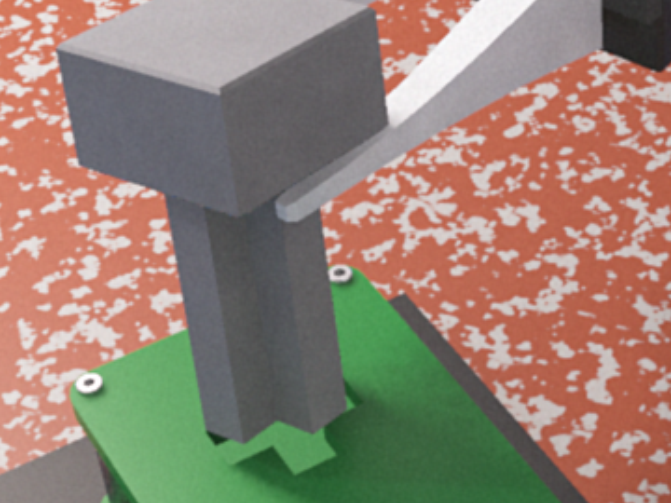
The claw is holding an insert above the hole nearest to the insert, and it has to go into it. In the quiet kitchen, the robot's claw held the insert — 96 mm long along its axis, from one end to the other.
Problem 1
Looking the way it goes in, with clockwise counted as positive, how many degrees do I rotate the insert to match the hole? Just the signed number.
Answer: +22

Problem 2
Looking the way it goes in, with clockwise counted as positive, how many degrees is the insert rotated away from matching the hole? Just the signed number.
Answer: -22

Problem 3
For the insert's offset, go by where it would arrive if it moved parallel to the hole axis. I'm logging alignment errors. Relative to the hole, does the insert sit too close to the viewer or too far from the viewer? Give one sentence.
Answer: It sits too far from the viewer.

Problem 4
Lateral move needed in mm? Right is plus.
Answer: 1.5 mm

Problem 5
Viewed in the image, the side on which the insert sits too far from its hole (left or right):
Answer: Left

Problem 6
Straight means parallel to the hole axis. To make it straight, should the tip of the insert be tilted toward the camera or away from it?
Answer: The tip should be tilted 13° away from the camera.

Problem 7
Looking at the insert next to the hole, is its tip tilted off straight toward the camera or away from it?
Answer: Its tip is tilted off toward the camera.
